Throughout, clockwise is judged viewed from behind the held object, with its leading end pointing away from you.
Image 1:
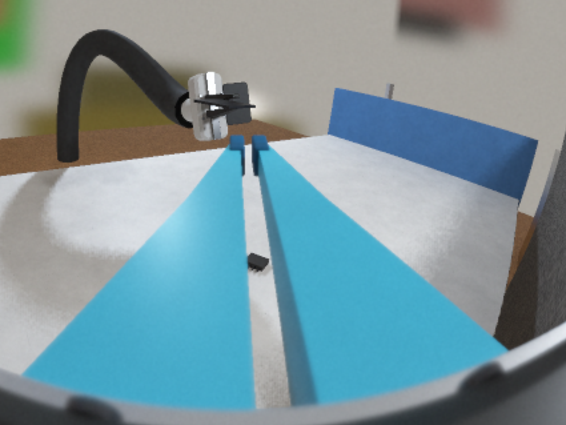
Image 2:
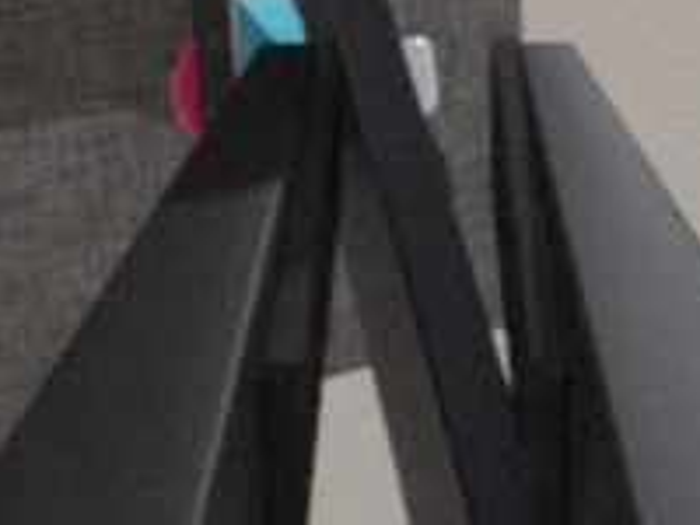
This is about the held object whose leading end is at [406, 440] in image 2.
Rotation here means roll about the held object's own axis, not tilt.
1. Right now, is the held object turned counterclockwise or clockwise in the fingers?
Counterclockwise
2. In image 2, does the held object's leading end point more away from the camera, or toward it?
Away
